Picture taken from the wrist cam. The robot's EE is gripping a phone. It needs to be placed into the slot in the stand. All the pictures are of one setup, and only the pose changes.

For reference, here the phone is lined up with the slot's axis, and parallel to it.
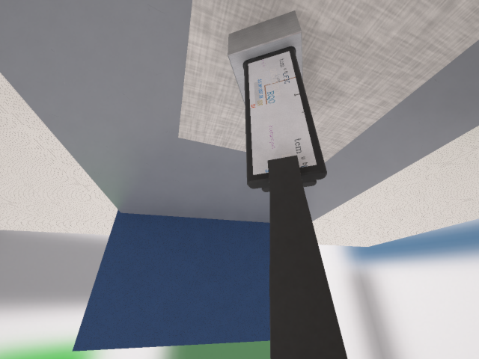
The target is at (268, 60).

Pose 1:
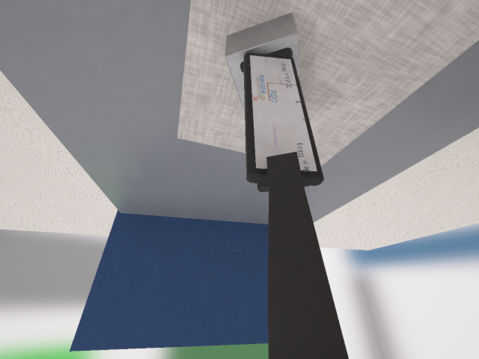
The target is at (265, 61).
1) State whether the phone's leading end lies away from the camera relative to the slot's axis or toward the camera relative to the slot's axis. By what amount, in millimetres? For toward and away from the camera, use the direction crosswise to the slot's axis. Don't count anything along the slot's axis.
Toward, 0.8 mm
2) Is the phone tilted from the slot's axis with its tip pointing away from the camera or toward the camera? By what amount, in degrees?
Toward, 1°
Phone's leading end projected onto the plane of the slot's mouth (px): (268, 59)
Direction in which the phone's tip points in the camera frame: [0.00, -0.87, 0.50]

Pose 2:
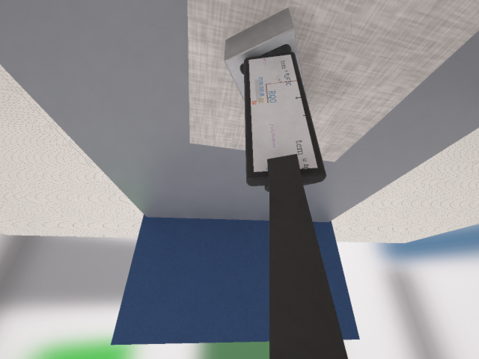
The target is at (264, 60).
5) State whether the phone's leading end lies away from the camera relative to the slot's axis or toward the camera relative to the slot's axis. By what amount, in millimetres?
Toward, 0.1 mm
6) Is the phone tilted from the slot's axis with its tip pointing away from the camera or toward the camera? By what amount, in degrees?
0°
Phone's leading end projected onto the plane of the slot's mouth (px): (269, 59)
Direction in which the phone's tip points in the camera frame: [0.00, -0.87, 0.50]

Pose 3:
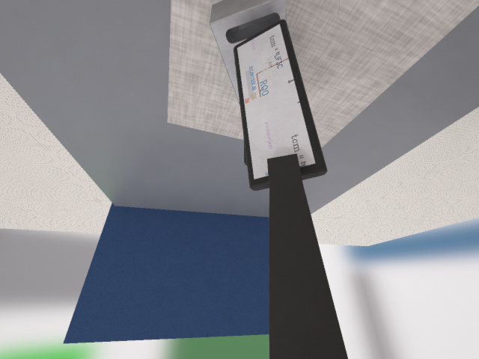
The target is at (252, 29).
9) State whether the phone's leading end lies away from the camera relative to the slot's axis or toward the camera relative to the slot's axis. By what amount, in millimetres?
Toward, 0.5 mm
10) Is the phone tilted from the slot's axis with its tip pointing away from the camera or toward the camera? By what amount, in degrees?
Toward, 10°
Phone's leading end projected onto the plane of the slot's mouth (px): (257, 27)
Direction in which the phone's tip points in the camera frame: [-0.09, -0.93, 0.36]

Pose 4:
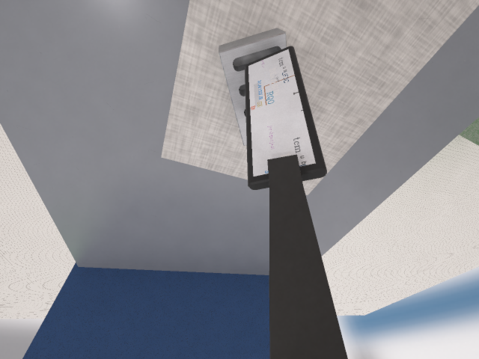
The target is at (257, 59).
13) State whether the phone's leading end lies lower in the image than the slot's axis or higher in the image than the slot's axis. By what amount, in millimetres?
Higher, 2.2 mm
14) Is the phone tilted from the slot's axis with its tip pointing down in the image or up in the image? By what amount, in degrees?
Up, 18°
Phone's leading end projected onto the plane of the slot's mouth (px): (265, 56)
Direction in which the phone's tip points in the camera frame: [0.00, -0.87, 0.50]

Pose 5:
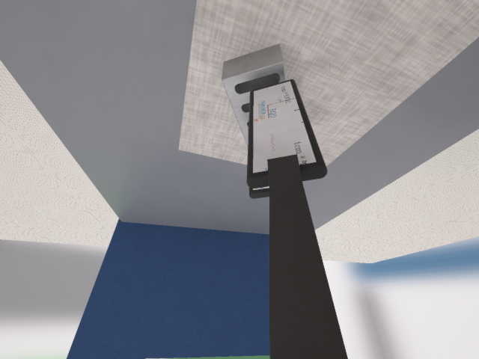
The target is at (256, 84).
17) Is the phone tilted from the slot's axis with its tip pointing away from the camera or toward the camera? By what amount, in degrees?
Away, 10°
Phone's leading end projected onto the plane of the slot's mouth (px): (271, 83)
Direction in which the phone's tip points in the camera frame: [0.05, -0.73, 0.68]
